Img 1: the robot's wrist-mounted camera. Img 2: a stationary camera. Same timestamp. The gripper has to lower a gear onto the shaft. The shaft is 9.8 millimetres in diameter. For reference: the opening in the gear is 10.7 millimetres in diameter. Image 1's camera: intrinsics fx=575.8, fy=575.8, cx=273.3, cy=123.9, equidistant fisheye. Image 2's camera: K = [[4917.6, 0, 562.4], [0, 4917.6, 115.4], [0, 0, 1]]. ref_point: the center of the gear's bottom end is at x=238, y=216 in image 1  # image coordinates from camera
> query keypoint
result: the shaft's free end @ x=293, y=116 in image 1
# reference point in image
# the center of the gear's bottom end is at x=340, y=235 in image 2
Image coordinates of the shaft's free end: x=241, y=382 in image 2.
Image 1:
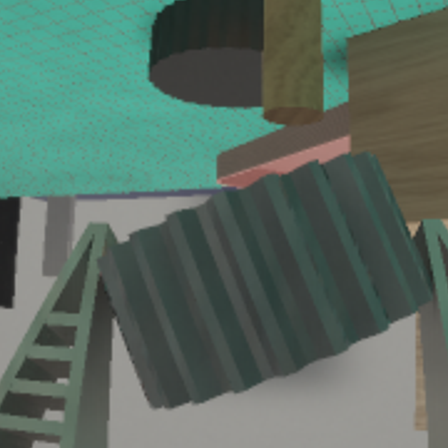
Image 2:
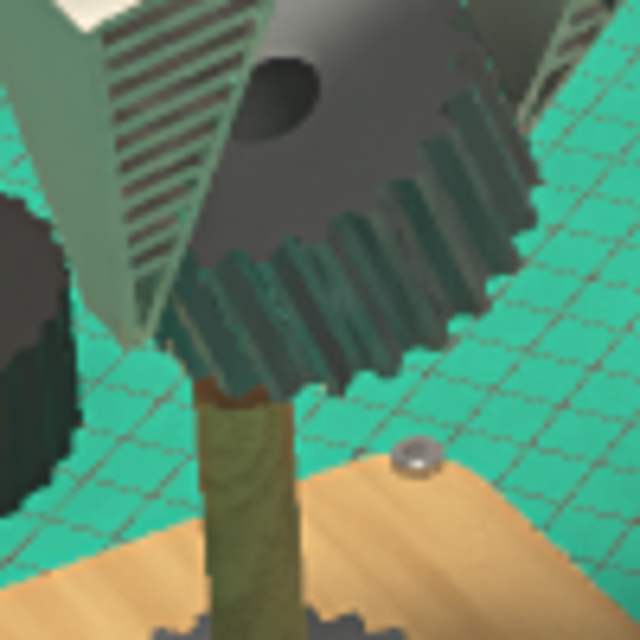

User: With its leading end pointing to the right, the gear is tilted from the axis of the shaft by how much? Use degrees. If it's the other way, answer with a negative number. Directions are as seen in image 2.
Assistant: 18
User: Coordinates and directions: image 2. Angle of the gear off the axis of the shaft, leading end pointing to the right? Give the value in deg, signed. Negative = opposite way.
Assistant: 18
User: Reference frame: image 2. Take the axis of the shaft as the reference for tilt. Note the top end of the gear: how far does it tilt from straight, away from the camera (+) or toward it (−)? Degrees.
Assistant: -14°
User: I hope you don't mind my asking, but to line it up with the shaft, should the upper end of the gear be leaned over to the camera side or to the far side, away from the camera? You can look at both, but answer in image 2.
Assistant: Far side
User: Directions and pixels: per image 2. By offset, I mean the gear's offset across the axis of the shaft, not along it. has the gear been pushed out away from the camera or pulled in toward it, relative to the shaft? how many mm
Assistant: pulled in toward the camera, 0.9 mm
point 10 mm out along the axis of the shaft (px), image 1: x=292, y=179
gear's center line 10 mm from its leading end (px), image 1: x=265, y=283
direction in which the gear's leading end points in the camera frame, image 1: [-0.37, -0.89, 0.27]
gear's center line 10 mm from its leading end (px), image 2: x=304, y=168
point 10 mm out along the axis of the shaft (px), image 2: x=235, y=296
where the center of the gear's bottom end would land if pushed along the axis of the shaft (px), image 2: x=348, y=380
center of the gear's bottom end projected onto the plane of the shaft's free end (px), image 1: x=241, y=100
